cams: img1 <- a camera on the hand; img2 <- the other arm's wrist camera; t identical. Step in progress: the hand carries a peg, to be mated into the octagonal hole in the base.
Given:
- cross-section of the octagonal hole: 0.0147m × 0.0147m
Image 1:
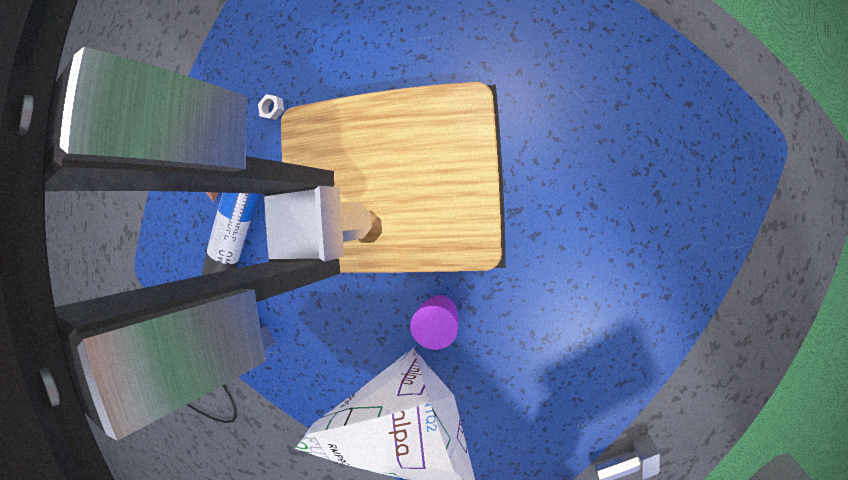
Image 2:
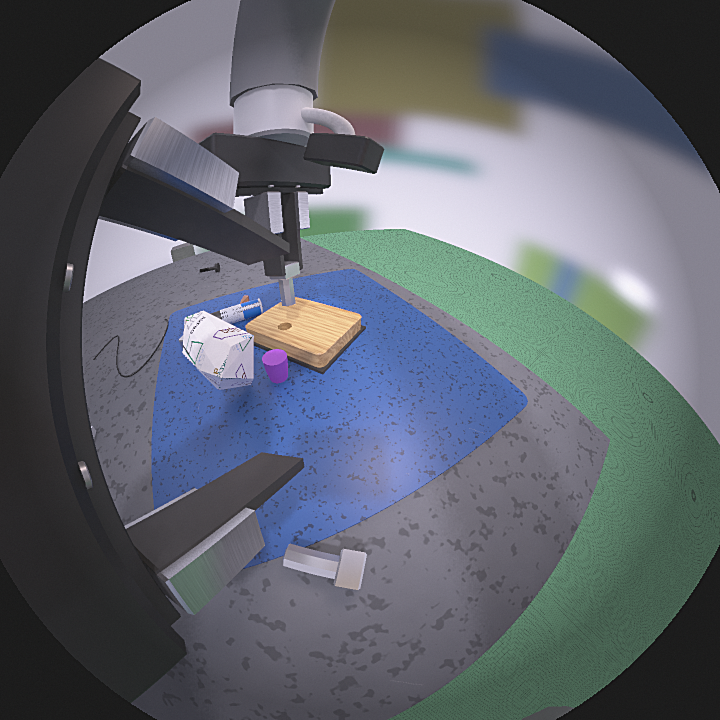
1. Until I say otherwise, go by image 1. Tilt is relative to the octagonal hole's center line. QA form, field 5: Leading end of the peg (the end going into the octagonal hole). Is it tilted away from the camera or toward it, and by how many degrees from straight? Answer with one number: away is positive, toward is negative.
-5.0°
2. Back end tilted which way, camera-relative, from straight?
Away from the camera.
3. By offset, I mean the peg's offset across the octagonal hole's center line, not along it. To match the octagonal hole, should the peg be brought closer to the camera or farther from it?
Farther
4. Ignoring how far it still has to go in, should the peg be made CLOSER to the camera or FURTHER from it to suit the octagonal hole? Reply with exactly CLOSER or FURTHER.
FURTHER
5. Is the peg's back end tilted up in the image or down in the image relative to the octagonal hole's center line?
Up
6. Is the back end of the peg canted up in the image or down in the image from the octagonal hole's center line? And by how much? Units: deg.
5.7° up
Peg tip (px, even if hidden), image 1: [356, 221]
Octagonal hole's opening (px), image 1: [366, 226]
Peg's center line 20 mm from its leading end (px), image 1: [328, 223]
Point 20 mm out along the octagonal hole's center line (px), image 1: [350, 232]
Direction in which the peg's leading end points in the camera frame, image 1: [0.28, -0.08, 0.96]
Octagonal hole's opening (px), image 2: [284, 326]
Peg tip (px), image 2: [288, 304]
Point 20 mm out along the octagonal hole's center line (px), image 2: [282, 309]
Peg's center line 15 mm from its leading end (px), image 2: [286, 289]
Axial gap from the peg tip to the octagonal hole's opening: 24.5 mm
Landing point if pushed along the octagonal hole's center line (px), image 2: [291, 325]
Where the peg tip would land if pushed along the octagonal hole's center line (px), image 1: [375, 215]
